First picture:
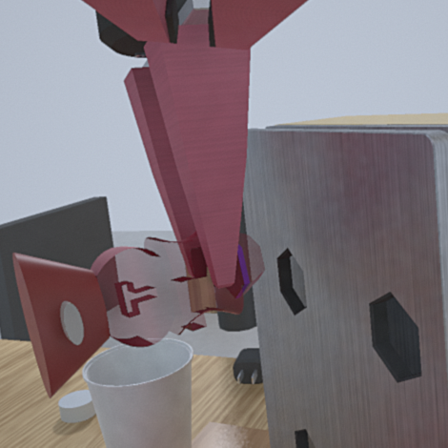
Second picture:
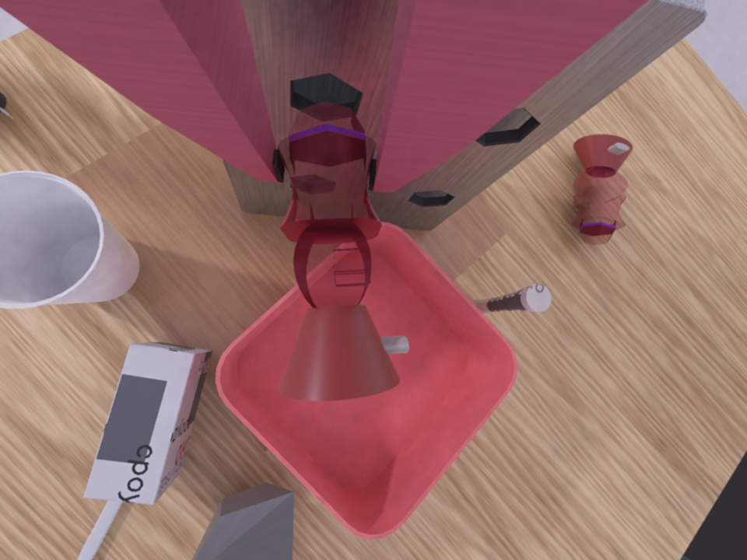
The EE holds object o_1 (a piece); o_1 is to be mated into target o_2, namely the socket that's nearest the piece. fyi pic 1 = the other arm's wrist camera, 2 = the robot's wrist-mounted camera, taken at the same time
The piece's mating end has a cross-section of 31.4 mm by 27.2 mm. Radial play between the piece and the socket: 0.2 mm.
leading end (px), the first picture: (253, 257)
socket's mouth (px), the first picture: (291, 281)
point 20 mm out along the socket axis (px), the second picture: (322, 142)
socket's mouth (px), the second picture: (325, 99)
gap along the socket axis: 17.8 mm
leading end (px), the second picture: (326, 116)
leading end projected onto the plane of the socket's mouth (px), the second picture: (329, 75)
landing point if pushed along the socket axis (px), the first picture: (288, 250)
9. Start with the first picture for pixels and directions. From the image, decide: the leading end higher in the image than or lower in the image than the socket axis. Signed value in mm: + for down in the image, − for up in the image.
-15.0
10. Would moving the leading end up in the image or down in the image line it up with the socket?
down
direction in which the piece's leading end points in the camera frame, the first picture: [0.86, -0.21, 0.47]
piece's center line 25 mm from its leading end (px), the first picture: (204, 272)
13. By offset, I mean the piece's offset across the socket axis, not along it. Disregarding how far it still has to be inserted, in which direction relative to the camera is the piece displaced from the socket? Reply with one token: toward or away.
toward
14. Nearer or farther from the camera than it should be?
nearer
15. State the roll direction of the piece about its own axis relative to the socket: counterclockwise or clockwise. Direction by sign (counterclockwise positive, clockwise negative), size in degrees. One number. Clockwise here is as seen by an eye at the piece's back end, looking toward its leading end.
8
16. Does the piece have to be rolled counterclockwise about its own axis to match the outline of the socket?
no
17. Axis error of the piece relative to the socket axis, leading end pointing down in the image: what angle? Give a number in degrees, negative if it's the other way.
-5
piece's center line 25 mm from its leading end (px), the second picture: (330, 180)
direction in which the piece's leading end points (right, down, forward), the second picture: [-0.06, -0.99, 0.09]
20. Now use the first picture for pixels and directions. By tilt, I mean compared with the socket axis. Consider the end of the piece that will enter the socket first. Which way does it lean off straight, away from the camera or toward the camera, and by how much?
Away from the camera, 5°
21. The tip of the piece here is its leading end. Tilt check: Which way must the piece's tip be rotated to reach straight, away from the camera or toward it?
The tip must be rotated 5° toward the camera.
